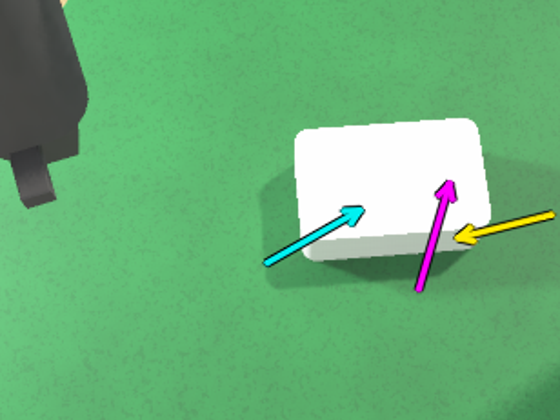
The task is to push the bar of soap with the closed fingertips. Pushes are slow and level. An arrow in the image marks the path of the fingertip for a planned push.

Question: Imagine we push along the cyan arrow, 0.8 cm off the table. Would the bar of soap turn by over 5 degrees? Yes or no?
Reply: No
